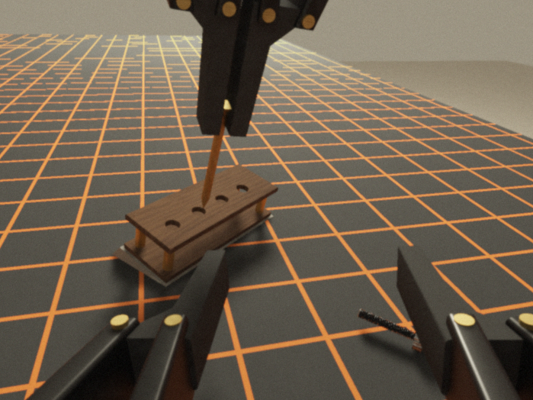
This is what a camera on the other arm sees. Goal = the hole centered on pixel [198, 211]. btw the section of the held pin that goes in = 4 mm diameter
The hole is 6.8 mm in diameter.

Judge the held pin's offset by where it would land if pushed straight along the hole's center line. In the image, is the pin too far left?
No
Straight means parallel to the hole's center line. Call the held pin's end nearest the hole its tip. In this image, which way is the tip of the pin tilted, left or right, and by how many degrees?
Left, 2 degrees
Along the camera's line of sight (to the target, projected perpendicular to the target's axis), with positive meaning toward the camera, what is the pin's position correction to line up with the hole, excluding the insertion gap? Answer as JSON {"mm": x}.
{"mm": -6.1}
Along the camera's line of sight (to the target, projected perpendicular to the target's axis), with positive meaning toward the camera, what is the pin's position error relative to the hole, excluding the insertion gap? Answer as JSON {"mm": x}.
{"mm": 6.1}
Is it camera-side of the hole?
Yes.
